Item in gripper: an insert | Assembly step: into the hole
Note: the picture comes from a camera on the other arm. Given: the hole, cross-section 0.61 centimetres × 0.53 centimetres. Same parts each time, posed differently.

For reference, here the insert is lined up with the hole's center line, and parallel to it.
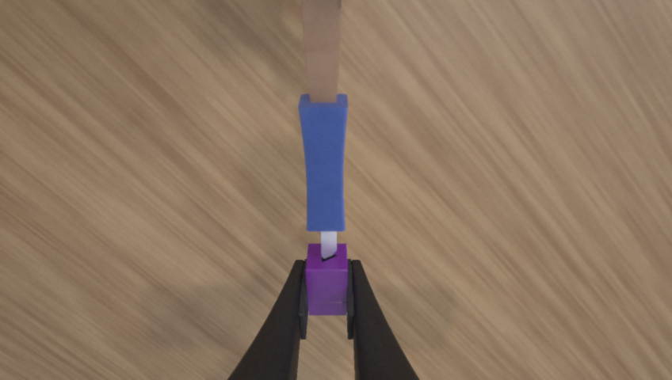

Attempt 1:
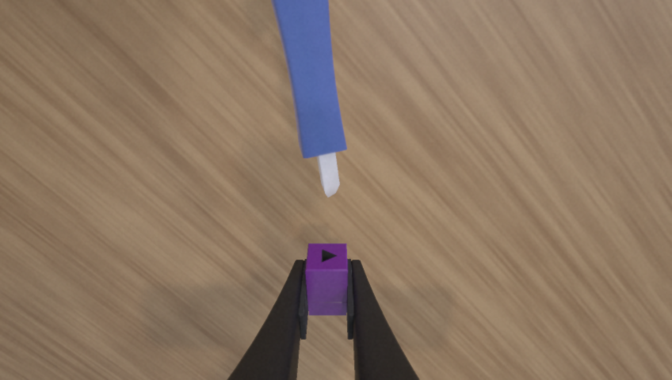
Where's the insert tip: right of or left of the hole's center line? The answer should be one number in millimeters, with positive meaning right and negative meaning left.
1.2
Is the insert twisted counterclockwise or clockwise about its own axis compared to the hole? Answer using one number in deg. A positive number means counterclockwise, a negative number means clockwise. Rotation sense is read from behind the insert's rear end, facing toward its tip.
13.2
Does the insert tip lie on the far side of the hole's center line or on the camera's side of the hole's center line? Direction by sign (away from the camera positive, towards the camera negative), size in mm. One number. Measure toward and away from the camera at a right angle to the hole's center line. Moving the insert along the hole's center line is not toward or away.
0.1
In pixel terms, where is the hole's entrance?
[327, 255]
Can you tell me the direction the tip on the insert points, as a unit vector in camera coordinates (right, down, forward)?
[0.12, 0.84, 0.52]

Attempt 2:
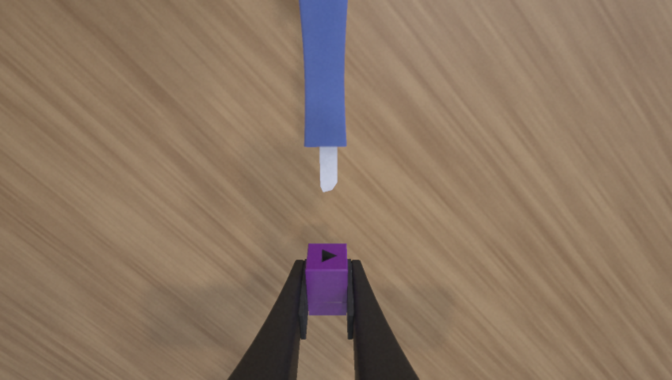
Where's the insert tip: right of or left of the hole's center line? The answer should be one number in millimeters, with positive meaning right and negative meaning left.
0.2
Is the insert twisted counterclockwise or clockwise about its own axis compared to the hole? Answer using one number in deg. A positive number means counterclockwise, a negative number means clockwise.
1.2
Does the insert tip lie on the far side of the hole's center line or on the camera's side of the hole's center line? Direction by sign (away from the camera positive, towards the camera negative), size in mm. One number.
3.8
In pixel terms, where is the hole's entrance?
[327, 255]
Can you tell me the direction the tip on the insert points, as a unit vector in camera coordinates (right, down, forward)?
[0.00, 0.91, 0.42]

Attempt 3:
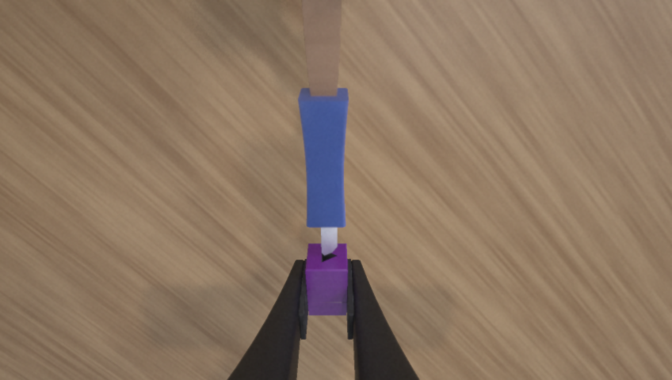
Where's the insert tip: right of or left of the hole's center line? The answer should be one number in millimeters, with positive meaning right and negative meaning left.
0.1
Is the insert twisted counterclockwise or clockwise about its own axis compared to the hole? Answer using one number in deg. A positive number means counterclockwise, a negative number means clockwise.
0.0
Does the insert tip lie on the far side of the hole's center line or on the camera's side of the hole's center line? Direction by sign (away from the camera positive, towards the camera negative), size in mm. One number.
0.0
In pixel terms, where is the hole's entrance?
[327, 255]
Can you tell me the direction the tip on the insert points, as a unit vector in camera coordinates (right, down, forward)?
[0.00, 0.82, 0.57]

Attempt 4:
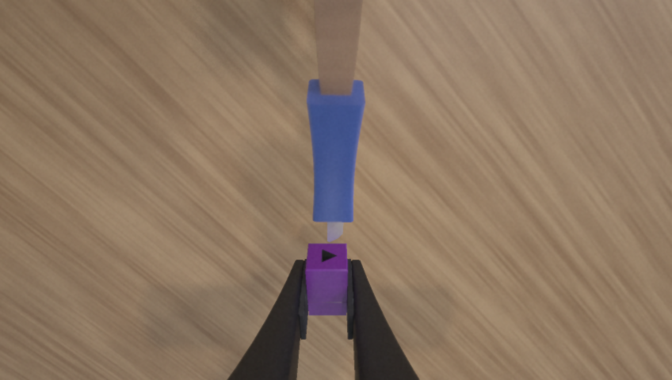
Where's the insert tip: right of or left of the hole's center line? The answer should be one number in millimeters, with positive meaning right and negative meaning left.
1.9
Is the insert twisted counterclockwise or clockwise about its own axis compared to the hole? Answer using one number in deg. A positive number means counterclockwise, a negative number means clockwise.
0.0
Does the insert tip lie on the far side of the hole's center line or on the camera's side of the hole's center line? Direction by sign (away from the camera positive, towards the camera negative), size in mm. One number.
1.1
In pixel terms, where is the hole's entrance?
[327, 255]
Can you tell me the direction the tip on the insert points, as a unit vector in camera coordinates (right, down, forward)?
[-0.02, 0.68, 0.73]

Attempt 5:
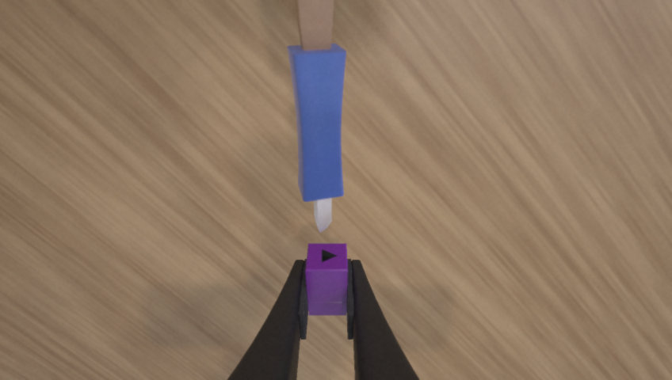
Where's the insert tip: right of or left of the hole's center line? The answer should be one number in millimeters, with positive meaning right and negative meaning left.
-1.4
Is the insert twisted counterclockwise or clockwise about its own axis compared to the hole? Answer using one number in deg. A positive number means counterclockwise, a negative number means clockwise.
15.2
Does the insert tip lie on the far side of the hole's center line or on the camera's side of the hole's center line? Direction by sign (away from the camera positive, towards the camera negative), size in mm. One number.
0.0
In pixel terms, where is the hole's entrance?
[327, 255]
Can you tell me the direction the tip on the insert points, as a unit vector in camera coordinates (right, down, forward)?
[0.00, 0.82, 0.57]

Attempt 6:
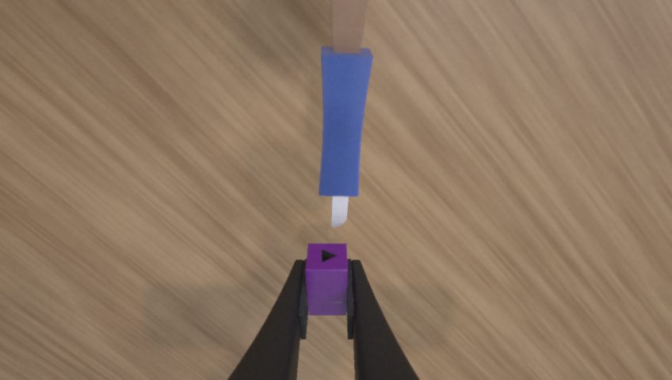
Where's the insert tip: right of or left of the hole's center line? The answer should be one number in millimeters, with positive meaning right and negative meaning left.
3.0
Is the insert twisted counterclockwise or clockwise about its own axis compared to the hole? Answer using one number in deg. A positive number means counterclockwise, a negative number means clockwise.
1.4
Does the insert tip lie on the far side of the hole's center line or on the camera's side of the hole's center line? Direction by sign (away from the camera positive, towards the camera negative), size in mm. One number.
2.9
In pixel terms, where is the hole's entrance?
[327, 255]
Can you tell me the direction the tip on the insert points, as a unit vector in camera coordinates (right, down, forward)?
[-0.04, 0.82, 0.57]

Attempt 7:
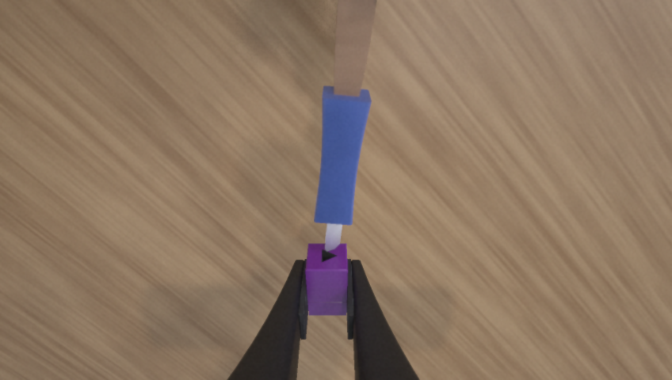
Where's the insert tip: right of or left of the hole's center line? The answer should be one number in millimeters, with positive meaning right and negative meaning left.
0.9
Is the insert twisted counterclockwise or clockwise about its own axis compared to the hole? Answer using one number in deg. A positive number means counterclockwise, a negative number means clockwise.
-0.3
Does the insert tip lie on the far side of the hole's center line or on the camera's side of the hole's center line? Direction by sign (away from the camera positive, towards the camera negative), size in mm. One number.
1.9
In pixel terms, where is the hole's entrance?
[327, 255]
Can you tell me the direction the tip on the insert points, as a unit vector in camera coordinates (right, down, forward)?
[-0.09, 0.82, 0.57]
